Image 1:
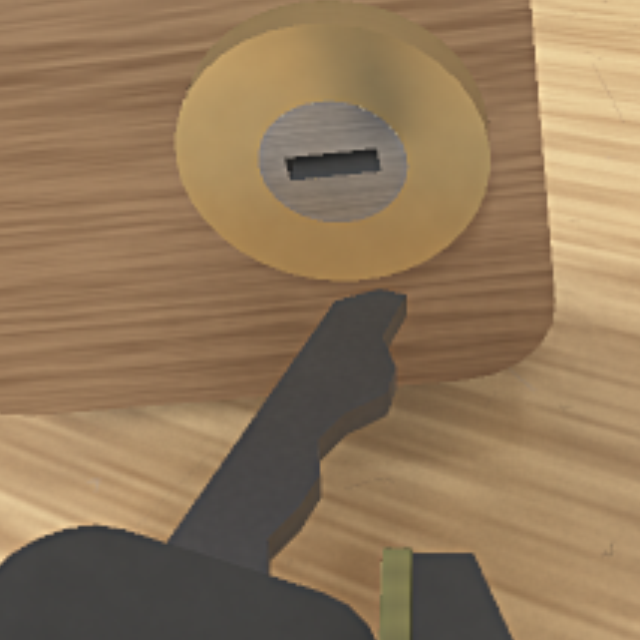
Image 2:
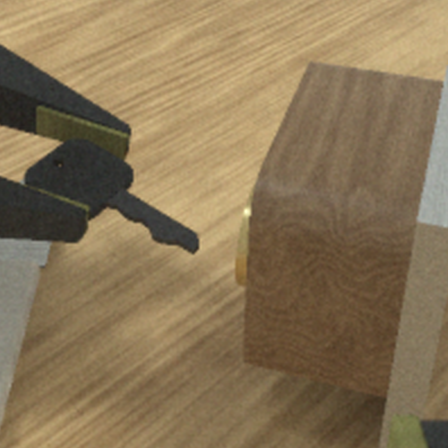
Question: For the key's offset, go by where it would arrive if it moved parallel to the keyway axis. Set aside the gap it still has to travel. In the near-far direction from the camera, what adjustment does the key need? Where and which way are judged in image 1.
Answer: Move it nearer the camera.
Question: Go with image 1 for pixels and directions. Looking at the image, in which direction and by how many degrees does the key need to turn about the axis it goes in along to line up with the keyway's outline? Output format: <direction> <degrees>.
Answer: counterclockwise 7
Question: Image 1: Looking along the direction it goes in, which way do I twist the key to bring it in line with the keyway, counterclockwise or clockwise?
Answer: Twist it 7° counterclockwise.
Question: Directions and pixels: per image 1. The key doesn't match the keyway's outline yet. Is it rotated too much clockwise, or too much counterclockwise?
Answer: It's rotated too much clockwise.
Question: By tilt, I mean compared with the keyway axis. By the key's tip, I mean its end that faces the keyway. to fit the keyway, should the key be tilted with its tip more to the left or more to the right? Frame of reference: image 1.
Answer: left
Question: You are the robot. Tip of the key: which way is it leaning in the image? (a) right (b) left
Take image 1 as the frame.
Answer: a
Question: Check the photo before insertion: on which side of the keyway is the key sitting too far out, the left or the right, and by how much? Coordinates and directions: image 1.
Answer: The right, 7.0 mm
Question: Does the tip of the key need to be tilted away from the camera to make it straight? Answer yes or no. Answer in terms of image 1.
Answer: no
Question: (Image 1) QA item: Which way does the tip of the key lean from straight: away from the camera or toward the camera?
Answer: The tip leans 3° away from the camera.
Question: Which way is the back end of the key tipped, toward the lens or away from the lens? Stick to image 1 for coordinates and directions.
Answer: Toward the lens
